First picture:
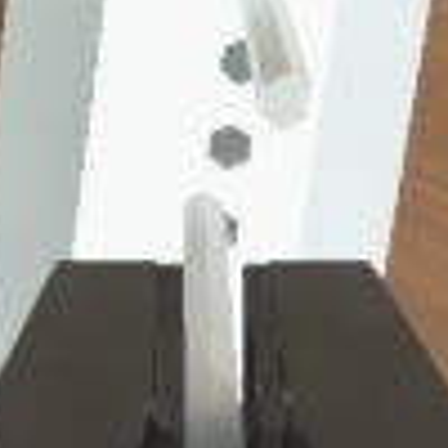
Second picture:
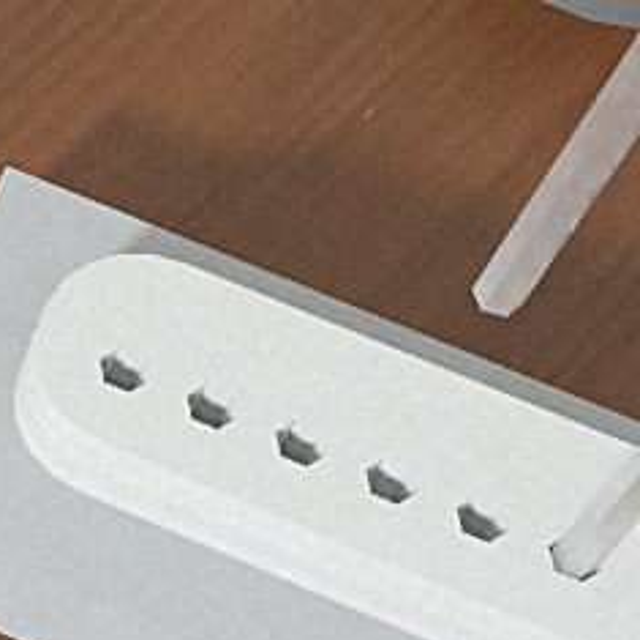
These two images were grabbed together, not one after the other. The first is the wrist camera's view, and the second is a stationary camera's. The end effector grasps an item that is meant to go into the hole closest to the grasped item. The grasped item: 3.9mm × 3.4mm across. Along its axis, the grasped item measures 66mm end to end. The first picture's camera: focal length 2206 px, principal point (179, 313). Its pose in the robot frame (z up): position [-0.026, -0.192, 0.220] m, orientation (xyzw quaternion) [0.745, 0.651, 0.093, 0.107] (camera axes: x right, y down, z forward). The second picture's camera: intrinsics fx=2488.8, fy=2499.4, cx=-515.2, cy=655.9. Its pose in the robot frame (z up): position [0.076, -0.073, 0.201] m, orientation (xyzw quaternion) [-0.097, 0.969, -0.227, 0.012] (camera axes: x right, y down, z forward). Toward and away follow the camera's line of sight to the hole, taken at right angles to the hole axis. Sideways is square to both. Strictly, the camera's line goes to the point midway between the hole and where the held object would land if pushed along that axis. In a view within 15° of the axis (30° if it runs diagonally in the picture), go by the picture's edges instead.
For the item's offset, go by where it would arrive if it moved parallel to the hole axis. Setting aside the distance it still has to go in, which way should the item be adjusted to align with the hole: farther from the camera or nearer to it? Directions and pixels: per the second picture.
Nearer
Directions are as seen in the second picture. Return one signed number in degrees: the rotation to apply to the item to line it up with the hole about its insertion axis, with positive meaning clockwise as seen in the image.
8
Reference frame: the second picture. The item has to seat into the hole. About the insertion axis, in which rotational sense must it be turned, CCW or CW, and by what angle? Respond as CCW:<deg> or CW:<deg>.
CW:8
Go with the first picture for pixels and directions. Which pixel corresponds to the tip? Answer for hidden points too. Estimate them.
(203, 211)
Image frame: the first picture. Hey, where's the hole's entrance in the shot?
(229, 147)
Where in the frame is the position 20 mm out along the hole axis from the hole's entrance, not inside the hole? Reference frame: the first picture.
(235, 197)
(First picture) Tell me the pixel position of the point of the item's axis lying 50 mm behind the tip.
(211, 407)
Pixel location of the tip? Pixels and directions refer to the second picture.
(496, 298)
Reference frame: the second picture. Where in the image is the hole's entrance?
(391, 481)
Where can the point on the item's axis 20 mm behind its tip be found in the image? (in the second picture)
(606, 133)
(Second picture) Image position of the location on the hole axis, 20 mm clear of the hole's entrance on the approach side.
(481, 350)
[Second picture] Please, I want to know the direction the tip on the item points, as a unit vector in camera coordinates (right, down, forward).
[-0.02, 0.44, 0.90]
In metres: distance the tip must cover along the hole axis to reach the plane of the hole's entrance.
0.0232 m
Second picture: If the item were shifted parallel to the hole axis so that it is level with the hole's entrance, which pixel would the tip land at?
(391, 453)
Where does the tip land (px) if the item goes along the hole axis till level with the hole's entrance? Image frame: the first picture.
(200, 152)
